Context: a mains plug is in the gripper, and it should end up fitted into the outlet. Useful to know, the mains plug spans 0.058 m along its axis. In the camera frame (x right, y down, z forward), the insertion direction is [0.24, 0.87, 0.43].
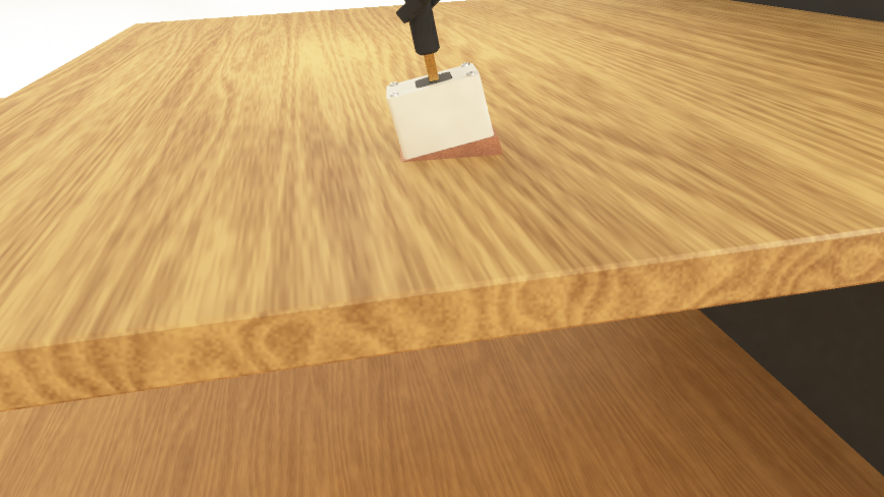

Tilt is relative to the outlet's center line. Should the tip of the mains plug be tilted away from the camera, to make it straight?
No

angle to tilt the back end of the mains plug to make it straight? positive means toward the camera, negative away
-4°

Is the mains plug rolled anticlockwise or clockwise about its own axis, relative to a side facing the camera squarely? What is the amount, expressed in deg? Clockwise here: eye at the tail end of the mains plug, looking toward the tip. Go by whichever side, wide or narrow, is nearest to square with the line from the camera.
anticlockwise, 3°
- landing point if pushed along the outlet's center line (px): (434, 81)
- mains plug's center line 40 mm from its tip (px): (420, 17)

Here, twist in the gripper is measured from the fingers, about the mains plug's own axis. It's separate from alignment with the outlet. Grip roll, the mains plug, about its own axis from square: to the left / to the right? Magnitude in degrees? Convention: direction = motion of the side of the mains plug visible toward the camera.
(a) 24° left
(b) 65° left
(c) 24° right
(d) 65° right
c
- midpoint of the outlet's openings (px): (433, 79)

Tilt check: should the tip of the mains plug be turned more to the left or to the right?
right

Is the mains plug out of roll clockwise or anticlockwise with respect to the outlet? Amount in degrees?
anticlockwise, 1°
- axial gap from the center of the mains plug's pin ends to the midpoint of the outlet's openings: 2 mm
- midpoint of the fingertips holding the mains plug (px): (411, 13)
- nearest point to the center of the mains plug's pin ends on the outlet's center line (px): (432, 76)
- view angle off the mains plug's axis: 76°

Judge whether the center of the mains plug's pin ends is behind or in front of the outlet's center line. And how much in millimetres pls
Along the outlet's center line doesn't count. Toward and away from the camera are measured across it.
Unclear from this view: somewhere between 11 mm in front and 5 mm behind. I'd look again from closer, or from another side.
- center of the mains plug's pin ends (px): (433, 78)
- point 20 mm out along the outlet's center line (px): (425, 50)
